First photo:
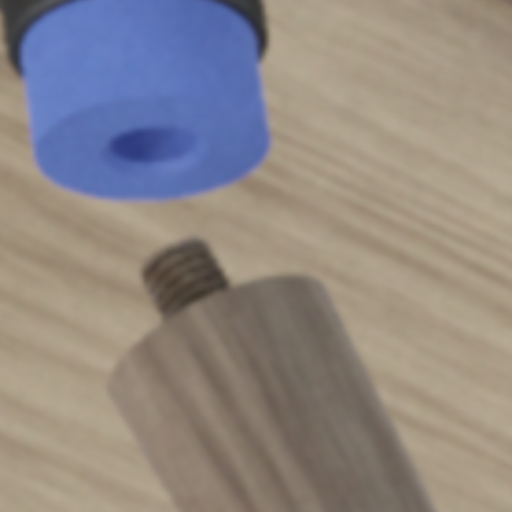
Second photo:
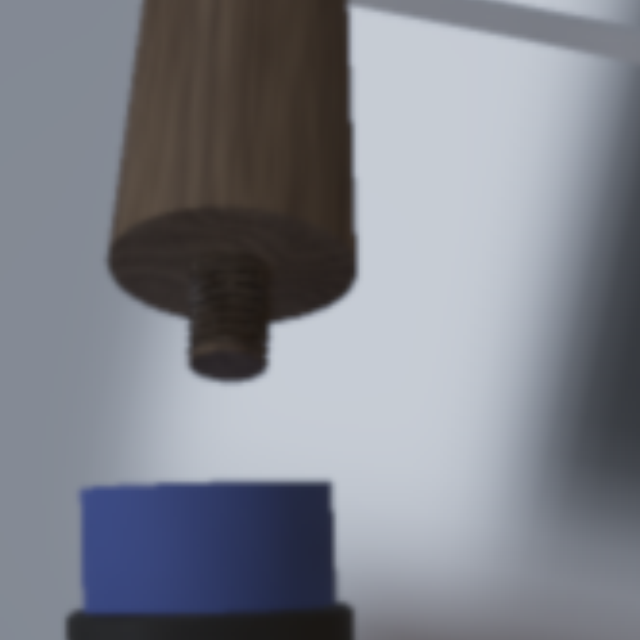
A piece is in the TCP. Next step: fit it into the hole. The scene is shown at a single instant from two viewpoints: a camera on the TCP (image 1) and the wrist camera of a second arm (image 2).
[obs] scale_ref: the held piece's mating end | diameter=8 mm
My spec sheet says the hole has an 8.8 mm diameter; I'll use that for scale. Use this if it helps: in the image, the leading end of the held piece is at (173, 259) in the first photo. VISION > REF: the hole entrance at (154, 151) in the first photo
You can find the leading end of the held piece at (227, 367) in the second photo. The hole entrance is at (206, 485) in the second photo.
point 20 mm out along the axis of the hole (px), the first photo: (180, 336)
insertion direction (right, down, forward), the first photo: [-0.18, -0.96, 0.21]
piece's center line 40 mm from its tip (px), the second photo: (245, 11)
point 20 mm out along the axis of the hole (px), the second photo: (200, 270)
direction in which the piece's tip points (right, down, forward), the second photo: [-0.04, 0.92, -0.39]
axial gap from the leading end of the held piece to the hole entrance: 10.8 mm
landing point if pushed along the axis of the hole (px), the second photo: (230, 484)
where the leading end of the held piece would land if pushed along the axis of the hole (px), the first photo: (159, 161)
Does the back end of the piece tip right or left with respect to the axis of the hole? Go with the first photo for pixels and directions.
right
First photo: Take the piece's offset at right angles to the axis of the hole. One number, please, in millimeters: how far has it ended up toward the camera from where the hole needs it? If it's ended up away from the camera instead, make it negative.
-2.2 mm
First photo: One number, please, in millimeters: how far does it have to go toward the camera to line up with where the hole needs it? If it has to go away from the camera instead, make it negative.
+2.2 mm
